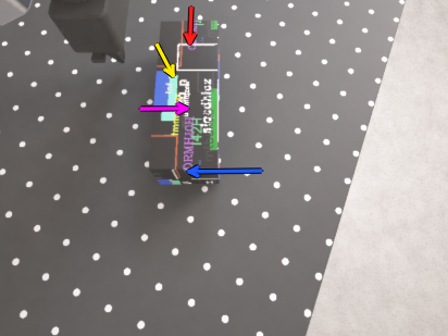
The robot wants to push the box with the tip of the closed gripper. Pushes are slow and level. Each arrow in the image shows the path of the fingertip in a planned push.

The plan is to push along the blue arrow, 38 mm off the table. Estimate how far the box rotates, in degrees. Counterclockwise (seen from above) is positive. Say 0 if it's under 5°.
-15
